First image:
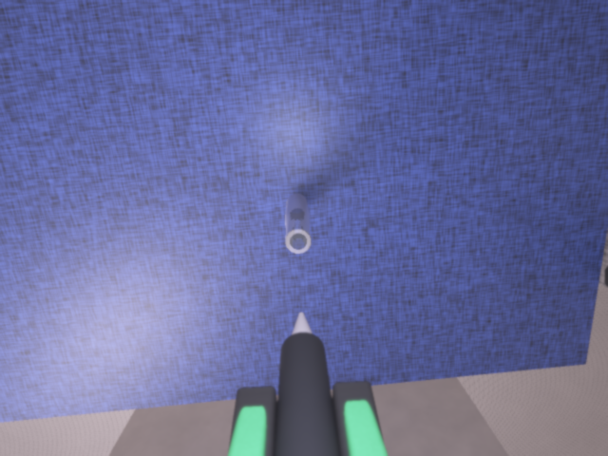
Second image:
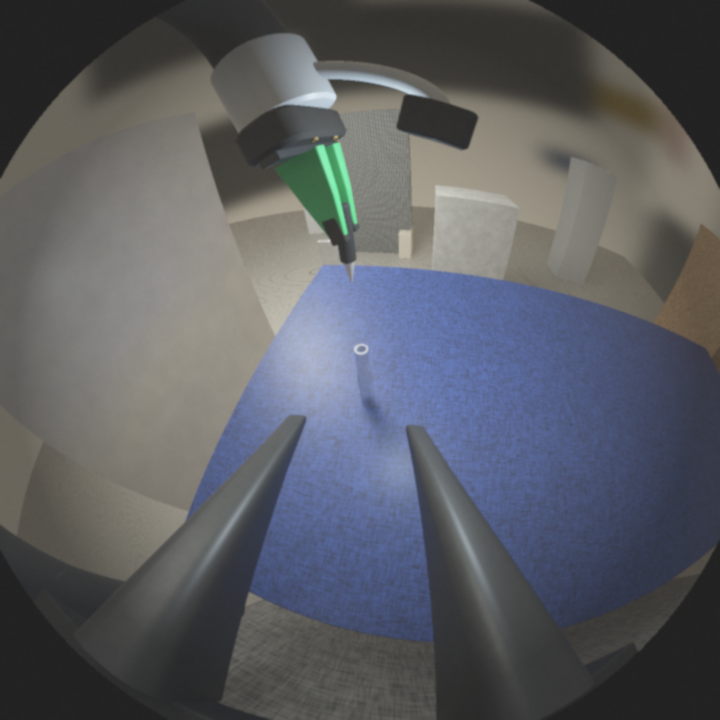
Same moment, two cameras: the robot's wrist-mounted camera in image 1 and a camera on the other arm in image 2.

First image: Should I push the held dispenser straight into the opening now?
Yes. It's lined up and straight, so slide it straight in.
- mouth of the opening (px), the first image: [298, 241]
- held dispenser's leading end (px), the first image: [301, 314]
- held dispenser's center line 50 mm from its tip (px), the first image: [305, 424]
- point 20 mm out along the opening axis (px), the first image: [298, 252]
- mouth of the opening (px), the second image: [361, 349]
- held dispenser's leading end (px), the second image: [351, 281]
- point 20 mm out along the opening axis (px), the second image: [359, 336]
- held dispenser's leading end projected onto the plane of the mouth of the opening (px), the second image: [361, 349]
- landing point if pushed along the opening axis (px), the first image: [298, 241]

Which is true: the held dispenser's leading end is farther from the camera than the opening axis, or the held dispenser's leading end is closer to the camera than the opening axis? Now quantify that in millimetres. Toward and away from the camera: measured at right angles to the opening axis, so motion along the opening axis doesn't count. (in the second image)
0.0 mm
